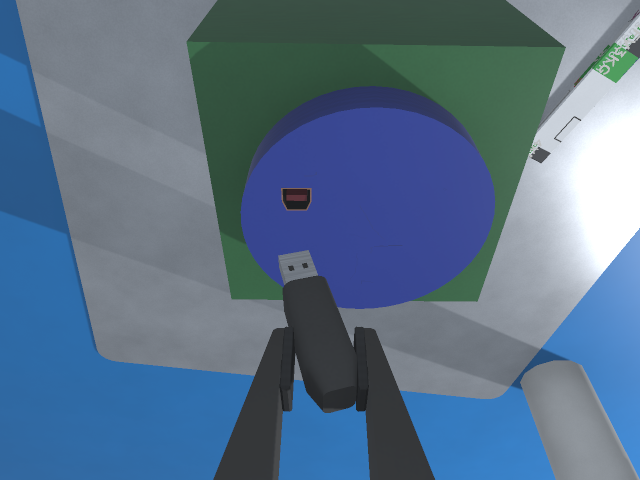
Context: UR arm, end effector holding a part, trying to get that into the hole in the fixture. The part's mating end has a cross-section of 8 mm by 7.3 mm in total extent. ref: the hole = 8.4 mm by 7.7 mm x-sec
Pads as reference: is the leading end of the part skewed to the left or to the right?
Left
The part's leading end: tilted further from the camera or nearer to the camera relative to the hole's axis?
Further
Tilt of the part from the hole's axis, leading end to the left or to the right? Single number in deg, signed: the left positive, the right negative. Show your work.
Leading end at (293, 262)
30 mm back along its center line: (324, 355)
If it were straight, that would be at (286, 359)
The difference has a component of 37.8 px to the right
At about 4.7 px/mm, that's 37.8 / 4.7 = 8.0 mm
Its tail end leans asin(8.0 / 30) = 15° that way, so its leading end points to the left
Answer: 15
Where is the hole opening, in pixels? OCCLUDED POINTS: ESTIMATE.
(296, 199)
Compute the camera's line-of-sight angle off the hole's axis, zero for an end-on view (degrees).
35
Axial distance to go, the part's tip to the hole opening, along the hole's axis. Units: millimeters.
28.2 mm
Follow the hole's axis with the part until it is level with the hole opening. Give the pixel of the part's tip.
(298, 199)
